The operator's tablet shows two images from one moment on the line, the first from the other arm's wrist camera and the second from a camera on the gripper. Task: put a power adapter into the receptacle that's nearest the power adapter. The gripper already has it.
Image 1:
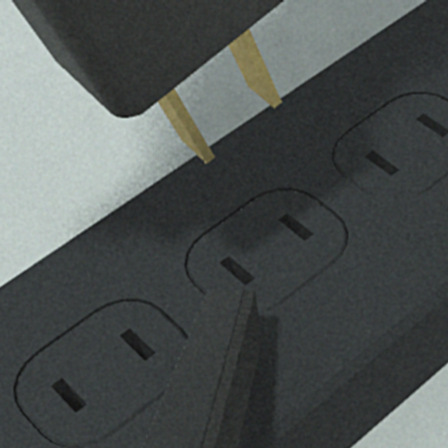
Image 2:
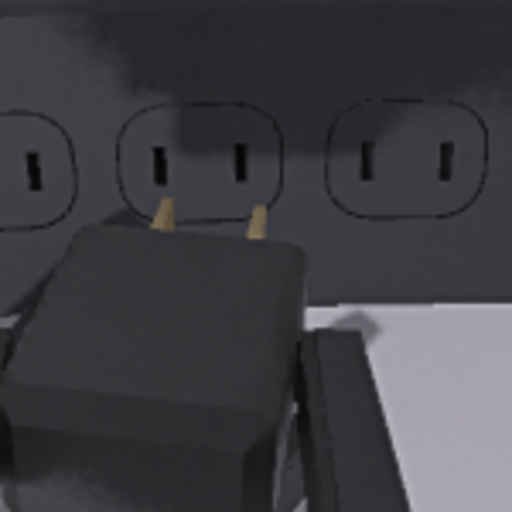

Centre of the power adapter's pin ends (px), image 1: (232, 122)
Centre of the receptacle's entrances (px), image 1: (266, 248)
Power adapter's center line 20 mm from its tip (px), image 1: (177, 18)
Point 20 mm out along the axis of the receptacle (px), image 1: (241, 160)
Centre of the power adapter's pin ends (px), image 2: (214, 220)
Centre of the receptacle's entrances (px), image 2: (200, 164)
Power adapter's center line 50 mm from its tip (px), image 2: (140, 445)
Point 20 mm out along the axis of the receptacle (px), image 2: (201, 224)
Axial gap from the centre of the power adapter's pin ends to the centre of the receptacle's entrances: 24 mm
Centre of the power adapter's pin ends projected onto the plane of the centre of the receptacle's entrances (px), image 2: (211, 148)
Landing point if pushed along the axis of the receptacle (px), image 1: (264, 233)
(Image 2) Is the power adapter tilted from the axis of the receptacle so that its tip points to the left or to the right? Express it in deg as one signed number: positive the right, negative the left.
10.0
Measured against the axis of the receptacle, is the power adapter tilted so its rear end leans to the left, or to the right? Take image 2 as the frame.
Left
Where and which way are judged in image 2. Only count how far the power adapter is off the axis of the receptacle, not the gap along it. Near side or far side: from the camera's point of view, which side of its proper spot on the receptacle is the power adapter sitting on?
Near side
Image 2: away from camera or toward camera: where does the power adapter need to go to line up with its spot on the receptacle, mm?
away from camera, 3 mm
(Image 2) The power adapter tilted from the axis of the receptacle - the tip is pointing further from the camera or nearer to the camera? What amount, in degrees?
Nearer, 0.3°
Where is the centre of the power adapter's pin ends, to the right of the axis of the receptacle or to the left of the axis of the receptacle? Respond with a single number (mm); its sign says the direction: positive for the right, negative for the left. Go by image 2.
2
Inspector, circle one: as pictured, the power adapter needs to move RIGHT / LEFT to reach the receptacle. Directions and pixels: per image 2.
Left
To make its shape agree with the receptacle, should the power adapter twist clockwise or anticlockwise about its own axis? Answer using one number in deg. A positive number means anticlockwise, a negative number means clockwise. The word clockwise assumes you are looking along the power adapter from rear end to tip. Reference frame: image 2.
2.8
